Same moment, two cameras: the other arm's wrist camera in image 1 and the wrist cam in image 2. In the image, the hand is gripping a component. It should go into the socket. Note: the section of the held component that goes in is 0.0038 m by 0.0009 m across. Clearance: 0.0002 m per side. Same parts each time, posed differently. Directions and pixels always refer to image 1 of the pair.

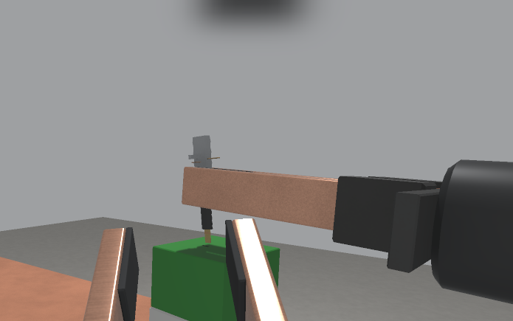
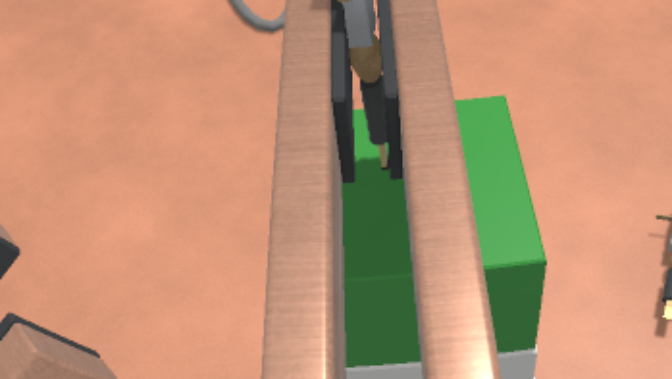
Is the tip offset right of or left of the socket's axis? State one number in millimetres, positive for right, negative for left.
1.4
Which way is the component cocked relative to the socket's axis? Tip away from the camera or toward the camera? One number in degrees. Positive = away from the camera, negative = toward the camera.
-1
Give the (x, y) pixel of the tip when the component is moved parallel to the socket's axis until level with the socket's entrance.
(208, 246)
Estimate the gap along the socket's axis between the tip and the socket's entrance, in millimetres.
2.0 mm

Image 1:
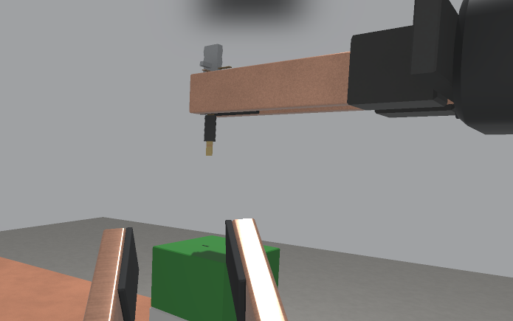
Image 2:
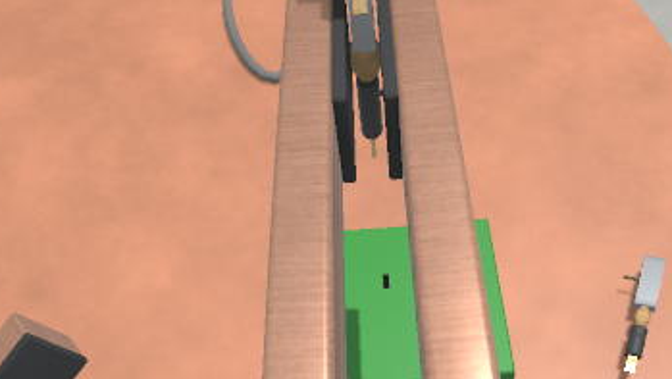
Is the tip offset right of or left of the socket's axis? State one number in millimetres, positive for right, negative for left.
0.0
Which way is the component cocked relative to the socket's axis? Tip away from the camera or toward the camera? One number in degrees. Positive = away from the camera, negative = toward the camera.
0
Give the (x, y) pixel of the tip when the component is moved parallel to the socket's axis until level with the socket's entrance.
(205, 245)
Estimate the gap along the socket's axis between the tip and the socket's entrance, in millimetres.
49.2 mm

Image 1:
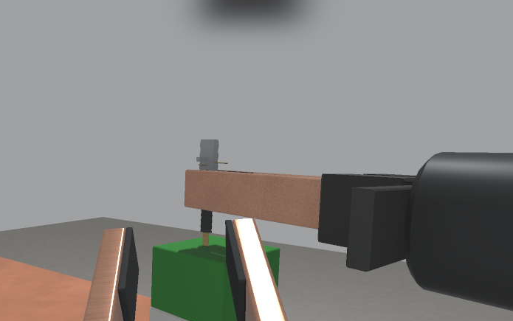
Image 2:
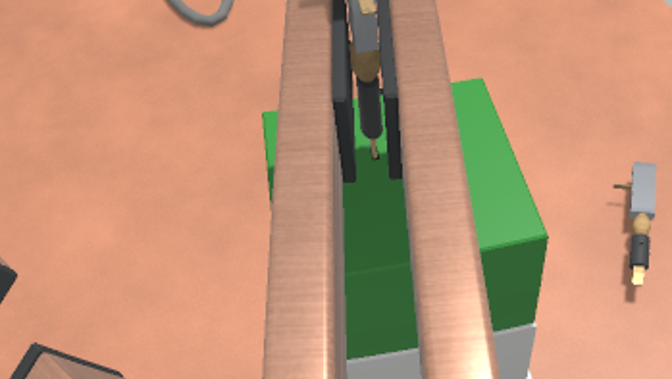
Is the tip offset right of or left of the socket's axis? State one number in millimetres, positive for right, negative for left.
-0.1
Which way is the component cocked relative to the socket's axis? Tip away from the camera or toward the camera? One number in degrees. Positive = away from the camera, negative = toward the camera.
0
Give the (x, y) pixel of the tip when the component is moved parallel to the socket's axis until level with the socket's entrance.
(205, 245)
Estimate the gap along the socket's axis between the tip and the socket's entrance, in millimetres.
0.2 mm

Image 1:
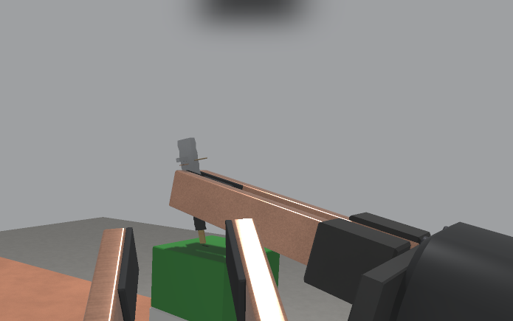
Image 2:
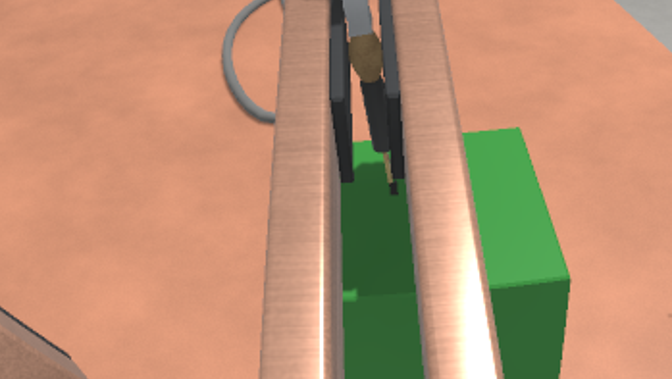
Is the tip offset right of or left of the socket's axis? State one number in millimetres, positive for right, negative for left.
-1.4
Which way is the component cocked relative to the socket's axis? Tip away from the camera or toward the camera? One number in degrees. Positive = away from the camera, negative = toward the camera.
-2
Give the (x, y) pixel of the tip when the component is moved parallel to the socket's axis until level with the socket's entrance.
(203, 245)
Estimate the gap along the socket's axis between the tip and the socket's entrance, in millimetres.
1.3 mm
